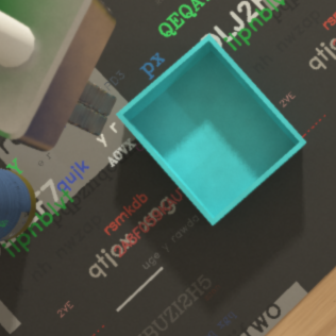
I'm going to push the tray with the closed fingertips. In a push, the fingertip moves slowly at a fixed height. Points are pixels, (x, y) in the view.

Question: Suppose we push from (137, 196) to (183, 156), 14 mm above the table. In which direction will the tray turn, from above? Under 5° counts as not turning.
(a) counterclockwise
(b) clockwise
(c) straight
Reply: c
